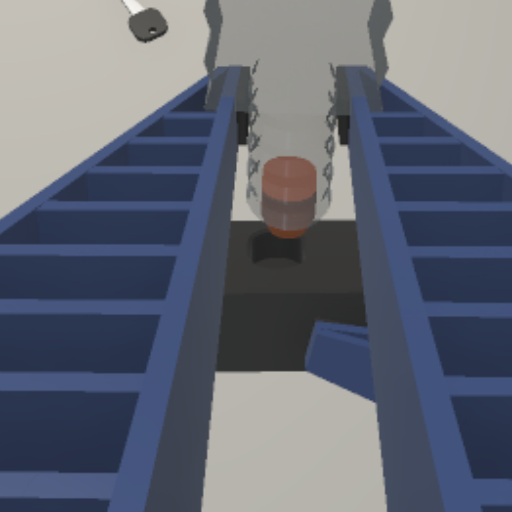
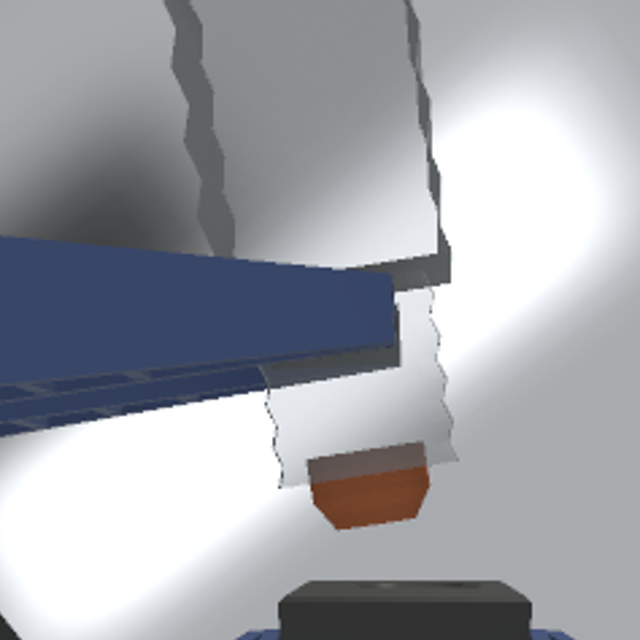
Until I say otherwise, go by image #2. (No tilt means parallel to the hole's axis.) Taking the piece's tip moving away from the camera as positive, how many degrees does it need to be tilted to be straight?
-2°

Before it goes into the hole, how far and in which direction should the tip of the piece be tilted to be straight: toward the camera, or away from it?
2° toward the camera

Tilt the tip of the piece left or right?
Left

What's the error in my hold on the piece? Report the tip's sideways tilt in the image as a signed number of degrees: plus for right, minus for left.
9°

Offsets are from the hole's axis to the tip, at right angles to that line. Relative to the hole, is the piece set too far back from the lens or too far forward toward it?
Too far forward toward the lens, 2 mm.

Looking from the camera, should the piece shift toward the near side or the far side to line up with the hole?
Far side

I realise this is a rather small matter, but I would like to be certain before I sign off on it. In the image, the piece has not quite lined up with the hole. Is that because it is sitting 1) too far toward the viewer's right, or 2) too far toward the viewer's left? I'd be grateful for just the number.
2

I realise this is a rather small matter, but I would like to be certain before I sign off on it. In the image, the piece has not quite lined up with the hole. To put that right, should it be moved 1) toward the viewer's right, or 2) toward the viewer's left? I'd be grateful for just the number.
1

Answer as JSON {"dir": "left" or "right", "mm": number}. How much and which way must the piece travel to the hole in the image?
{"dir": "right", "mm": 5}
